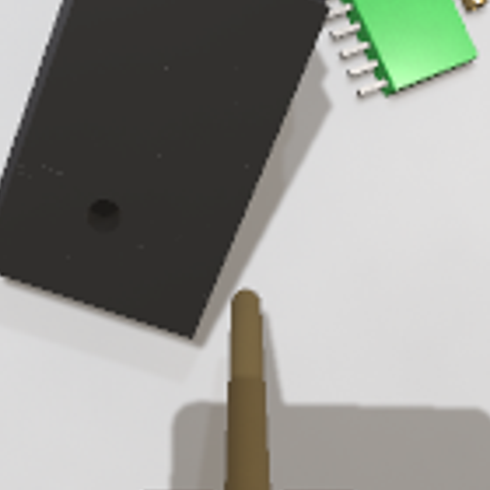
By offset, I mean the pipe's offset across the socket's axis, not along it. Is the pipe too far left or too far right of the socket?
right

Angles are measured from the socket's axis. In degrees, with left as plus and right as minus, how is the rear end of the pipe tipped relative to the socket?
+8°

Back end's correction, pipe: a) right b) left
a

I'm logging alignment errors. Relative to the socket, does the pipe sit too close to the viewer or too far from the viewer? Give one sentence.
It sits too far from the viewer.

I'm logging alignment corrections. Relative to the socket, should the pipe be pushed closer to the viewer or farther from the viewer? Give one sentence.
It should be pushed closer to the viewer.

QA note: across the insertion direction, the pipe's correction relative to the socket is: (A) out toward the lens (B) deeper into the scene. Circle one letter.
A
